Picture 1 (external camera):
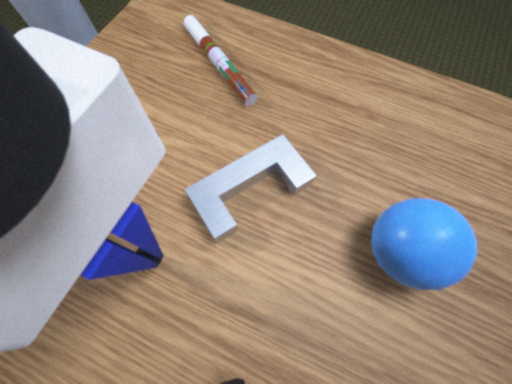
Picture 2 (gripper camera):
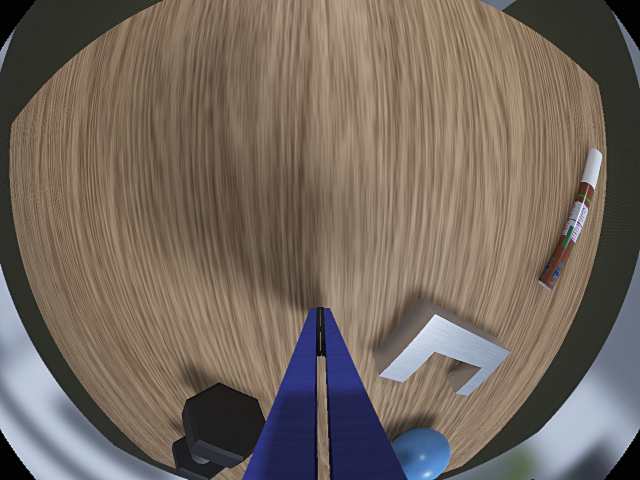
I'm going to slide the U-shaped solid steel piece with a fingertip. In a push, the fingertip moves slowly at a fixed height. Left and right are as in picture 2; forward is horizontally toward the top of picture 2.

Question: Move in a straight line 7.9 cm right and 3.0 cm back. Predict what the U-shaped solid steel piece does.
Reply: It slides along with almost no turn.

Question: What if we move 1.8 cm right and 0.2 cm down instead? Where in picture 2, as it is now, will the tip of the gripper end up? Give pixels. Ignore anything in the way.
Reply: (352, 312)

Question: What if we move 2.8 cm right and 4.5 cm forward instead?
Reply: (377, 236)

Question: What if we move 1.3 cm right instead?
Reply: (342, 314)
